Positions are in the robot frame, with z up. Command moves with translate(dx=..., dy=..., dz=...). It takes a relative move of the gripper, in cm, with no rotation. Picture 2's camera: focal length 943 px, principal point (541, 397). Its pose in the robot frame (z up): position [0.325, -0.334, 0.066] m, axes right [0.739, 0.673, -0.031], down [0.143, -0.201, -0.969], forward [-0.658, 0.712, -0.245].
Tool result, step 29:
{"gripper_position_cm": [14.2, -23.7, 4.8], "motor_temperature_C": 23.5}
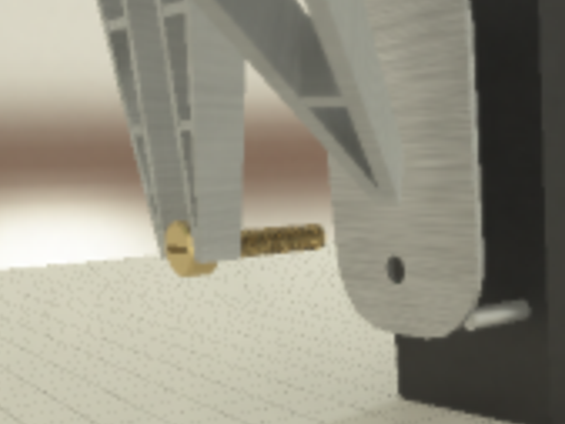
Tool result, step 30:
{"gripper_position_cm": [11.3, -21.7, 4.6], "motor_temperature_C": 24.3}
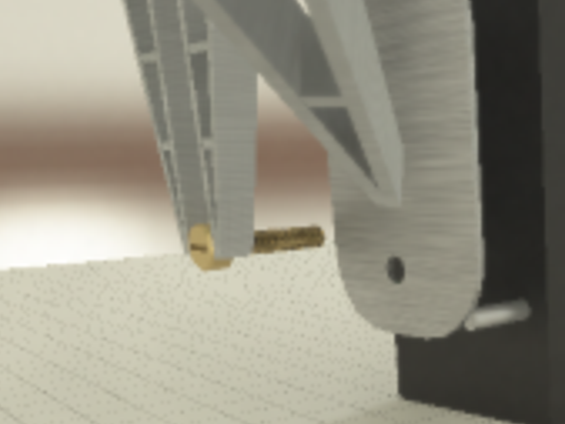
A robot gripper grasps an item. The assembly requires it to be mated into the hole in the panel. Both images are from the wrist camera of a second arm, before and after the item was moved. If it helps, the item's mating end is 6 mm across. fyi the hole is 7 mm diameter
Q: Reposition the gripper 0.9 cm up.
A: translate(dx=0.0, dy=0.0, dz=0.9)

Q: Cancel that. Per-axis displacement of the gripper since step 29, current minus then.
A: [-2.9, 2.0, -0.2]

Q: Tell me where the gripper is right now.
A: [11.3, -21.7, 4.6]
